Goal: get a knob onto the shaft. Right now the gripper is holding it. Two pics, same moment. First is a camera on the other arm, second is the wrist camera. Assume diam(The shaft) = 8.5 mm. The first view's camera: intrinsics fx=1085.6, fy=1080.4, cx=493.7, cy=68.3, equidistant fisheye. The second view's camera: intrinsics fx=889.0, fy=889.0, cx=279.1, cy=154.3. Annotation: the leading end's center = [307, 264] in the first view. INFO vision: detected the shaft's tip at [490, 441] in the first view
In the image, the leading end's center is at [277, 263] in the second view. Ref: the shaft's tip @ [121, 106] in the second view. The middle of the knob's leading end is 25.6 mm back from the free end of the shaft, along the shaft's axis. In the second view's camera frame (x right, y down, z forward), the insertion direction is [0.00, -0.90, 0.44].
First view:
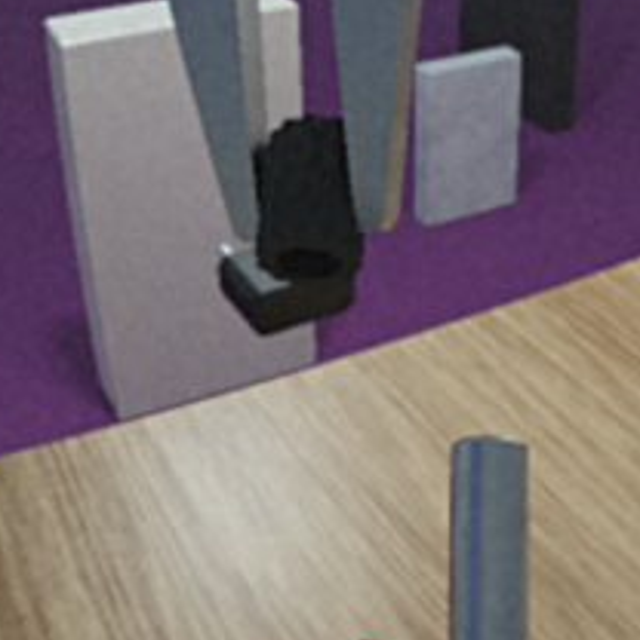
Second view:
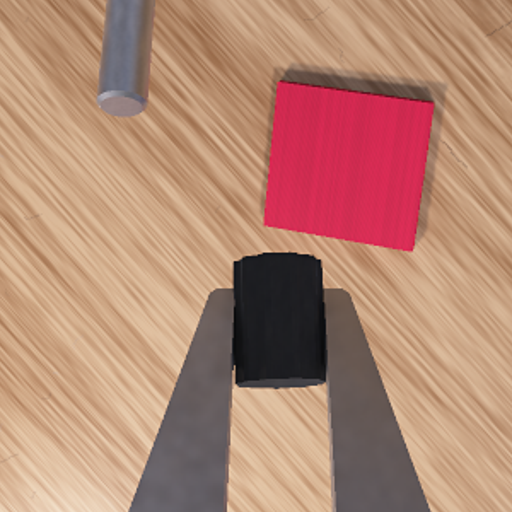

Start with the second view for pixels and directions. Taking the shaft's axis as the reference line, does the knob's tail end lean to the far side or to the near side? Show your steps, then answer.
Leading end at [277, 263]
10 mm back along its center line: [279, 325]
If it were straight, that would be at [277, 324]
The difference has a component of 1.7 px to the far side
At about 1.83 px/mm, that's 1.7 / 1.83 = 0.9 mm
Its tail end leans asin(0.9 / 10) = 5° that way, so its leading end points to the near side
Answer: far side

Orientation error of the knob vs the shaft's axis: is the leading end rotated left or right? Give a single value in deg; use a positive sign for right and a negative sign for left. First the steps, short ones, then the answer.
Leading end at [277, 263]
10 mm back along its center line: [279, 325]
If it were straight, that would be at [277, 324]
The difference has a component of 2.6 px right
At about 6.39 px/mm, that's 2.6 / 6.39 = 0.4 mm
Its tail end leans asin(0.4 / 10) = 2° that way, so its leading end points left
Answer: -2

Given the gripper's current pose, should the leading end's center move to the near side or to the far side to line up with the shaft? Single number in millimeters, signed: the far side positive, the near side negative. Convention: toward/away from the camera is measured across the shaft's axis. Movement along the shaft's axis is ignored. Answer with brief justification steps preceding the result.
The second view: leading end at [277, 263], shaft at [121, 106]
The first view: leading end at [307, 264], shaft at [490, 441]
Let g be the gap along the axis, d the offset away from the second view's camera, and s the offset to the right in the second view
s ≈ 26.5 mm
In the second view it looks 22.5 mm out along the axis: 0.88 g + 0.48 d - 0.05 s = 22.5
In the first view it looks 22.4 mm out along the axis: 0.98 g - 0.19 d - 0.08 s = 22.4
Solving: g = 25.6 mm, d = 2.8 mm
Answer: -2.8

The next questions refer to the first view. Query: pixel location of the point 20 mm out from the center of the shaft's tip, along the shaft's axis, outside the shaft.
[490, 272]

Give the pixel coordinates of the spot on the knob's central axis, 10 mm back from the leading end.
[314, 198]

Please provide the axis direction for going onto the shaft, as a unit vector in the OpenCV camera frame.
[0.00, 0.85, -0.53]

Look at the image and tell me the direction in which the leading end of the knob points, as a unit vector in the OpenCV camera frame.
[0.00, 0.79, -0.61]

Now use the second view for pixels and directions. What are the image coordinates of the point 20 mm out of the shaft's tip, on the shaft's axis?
[111, 217]

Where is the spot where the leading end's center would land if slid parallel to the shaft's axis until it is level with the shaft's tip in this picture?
[277, 122]

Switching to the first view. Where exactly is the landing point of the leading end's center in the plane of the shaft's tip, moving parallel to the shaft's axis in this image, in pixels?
[294, 458]
